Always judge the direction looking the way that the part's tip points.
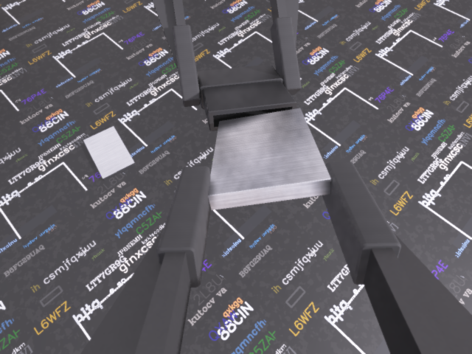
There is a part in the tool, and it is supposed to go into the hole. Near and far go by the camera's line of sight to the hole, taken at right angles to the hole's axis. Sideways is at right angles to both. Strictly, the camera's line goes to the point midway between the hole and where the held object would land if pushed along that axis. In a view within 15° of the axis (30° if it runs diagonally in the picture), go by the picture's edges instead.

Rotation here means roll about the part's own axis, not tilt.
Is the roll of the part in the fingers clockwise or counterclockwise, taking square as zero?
counterclockwise
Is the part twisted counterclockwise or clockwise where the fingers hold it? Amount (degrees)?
counterclockwise, 7.6°
